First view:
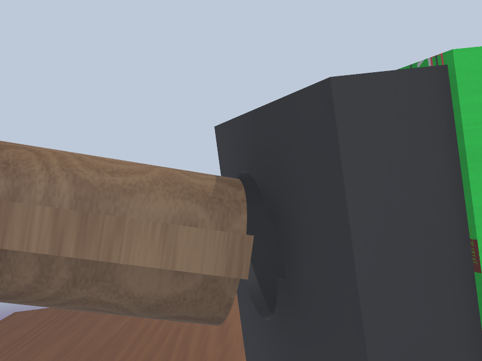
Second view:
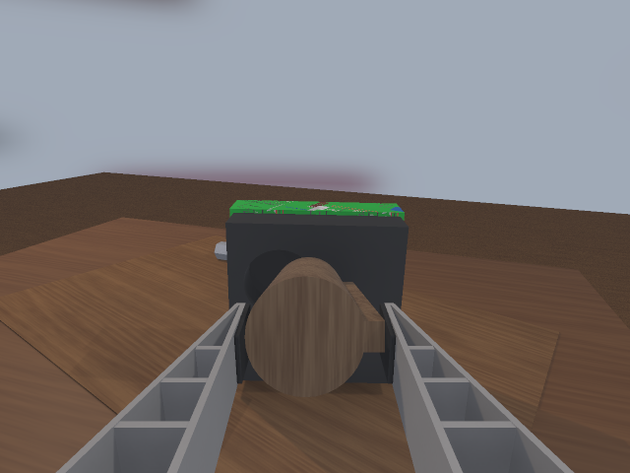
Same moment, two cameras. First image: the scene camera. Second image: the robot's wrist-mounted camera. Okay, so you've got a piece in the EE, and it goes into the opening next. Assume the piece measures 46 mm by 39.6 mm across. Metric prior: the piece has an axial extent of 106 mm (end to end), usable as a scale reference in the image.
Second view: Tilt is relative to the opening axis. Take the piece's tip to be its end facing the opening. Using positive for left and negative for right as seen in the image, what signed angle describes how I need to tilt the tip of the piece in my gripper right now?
2°
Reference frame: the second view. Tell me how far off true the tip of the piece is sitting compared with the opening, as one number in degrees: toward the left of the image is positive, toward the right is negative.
-2°
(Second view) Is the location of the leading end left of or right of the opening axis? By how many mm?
Right, 17.6 mm
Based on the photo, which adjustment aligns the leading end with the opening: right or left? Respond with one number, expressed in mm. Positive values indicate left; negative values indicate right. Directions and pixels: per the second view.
+17.6
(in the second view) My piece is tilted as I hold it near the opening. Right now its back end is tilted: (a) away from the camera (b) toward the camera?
b
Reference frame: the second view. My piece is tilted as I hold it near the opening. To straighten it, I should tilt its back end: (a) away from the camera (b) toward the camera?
a
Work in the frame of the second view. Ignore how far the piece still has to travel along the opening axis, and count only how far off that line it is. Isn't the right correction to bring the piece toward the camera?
No
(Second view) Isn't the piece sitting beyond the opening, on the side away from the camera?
No
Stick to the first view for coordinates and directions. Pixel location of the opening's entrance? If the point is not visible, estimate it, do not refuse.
[253, 244]
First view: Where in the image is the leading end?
[225, 251]
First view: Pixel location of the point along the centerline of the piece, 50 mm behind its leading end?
[34, 225]
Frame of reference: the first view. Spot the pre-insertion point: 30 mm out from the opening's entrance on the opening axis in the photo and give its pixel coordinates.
[153, 261]
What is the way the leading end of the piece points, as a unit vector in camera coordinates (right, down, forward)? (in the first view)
[0.96, 0.15, 0.24]
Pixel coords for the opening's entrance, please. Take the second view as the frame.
[279, 284]
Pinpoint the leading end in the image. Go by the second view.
[308, 290]
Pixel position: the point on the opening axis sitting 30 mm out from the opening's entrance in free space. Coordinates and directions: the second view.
[275, 306]
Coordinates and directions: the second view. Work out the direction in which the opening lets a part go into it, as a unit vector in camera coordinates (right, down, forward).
[0.00, -0.29, 0.96]
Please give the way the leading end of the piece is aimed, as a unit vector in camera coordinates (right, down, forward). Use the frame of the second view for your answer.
[-0.01, -0.01, 1.00]
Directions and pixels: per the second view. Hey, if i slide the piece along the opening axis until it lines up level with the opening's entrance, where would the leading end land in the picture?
[308, 282]
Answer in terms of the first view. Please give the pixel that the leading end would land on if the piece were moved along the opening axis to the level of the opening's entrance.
[269, 243]
